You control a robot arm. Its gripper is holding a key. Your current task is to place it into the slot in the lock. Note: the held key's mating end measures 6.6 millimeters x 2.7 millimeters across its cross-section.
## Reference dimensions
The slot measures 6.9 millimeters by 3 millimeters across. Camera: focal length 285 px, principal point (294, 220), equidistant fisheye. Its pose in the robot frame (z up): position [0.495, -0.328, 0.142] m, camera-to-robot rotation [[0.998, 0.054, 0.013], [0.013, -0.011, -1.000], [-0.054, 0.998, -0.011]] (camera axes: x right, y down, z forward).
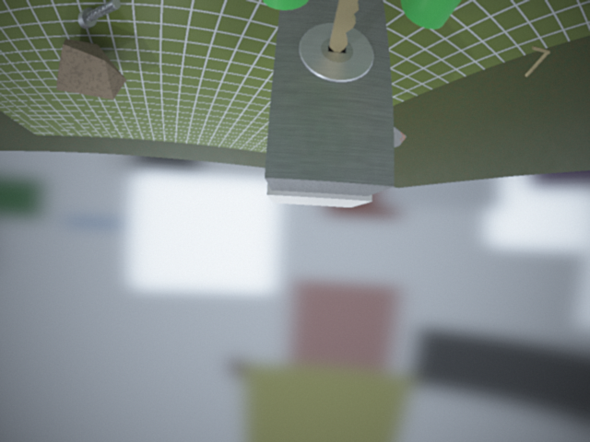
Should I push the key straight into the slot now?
Yes. It's lined up and straight, so guide it straight in.

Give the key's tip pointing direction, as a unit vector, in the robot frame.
[0.00, -1.00, 0.00]

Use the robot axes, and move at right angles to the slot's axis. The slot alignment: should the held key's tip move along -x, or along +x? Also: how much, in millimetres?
0 mm

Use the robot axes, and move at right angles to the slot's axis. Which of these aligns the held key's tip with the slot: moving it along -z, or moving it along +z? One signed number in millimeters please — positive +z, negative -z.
0

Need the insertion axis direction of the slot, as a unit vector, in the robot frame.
[0.00, -1.00, 0.00]

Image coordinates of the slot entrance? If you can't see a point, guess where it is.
(337, 49)

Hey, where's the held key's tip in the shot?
(337, 49)

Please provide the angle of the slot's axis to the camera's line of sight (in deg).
36

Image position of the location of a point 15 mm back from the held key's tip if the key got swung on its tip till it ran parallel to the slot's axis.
(343, 25)

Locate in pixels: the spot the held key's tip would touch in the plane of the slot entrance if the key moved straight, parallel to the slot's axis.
(337, 49)

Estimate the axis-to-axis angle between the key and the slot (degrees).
0
